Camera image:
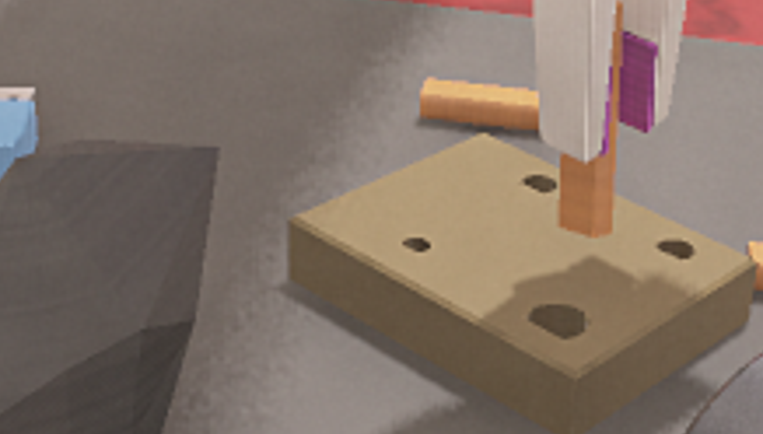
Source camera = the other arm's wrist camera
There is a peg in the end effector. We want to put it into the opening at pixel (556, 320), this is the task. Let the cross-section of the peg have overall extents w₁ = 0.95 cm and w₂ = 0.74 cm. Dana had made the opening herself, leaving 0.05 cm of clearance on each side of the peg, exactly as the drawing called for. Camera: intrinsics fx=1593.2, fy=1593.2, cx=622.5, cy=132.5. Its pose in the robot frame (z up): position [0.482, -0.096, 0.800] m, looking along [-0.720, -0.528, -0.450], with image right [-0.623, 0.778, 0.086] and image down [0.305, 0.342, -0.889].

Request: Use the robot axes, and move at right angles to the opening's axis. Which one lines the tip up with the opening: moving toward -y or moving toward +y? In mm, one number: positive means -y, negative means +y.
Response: -6

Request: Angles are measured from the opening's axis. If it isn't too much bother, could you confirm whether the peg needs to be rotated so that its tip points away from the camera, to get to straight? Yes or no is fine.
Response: Yes

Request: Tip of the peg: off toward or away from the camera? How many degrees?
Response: Toward, 12°

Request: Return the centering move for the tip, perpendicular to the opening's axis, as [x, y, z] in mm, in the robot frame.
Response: [13.6, 6.1, 0.0]

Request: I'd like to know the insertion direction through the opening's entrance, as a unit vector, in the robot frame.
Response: [0.00, 0.00, -1.00]

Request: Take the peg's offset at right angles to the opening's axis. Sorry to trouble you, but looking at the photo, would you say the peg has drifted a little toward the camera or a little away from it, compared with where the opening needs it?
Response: away

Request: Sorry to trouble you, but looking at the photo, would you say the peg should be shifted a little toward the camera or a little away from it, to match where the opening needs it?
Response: toward

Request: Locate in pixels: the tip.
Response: [585, 229]

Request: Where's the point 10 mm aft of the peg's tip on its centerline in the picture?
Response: [587, 173]

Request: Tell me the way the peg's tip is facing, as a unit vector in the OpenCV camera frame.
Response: [-0.05, 0.97, 0.25]

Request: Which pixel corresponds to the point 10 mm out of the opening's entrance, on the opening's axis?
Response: [560, 269]

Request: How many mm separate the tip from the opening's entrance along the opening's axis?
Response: 10 mm

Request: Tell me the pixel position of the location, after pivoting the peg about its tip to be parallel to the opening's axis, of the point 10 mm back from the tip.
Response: [589, 178]

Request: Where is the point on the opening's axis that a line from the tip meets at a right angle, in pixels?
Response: [560, 271]

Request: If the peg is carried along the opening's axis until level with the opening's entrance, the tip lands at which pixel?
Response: [581, 276]
